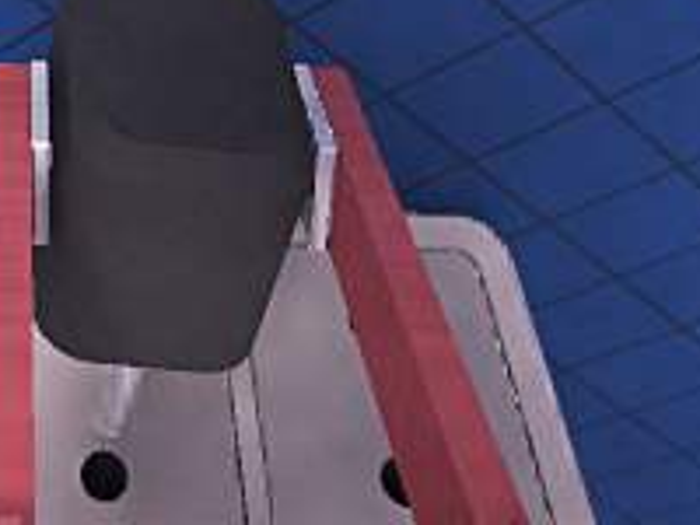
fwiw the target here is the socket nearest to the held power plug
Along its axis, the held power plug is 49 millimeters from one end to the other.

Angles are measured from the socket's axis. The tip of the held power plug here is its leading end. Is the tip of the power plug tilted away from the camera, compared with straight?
No

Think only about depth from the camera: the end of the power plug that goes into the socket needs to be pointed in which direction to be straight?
Away from the camera

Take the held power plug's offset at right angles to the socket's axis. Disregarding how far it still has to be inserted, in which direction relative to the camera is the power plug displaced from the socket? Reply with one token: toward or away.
away

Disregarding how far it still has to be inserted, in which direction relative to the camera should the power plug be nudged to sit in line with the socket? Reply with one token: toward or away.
toward

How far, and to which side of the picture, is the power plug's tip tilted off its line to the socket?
6° to the left

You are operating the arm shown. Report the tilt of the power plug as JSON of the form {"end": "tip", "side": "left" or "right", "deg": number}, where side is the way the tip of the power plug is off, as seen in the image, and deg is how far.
{"end": "tip", "side": "left", "deg": 6}

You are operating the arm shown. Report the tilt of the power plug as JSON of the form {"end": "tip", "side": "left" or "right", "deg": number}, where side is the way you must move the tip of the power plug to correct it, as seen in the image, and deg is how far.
{"end": "tip", "side": "right", "deg": 6}
